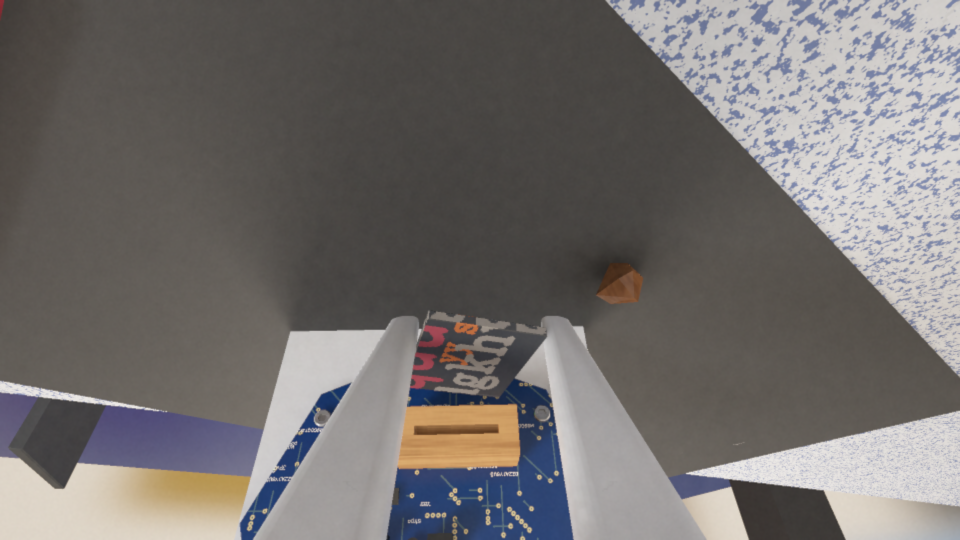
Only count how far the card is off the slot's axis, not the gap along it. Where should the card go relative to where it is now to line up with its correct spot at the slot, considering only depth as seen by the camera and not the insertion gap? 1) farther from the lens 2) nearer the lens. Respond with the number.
2
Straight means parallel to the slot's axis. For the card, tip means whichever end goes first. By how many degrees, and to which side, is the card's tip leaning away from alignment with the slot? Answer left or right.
16 degrees, left
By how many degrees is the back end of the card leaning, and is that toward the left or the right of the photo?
16°, toward the right.
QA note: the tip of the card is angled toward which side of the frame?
Left
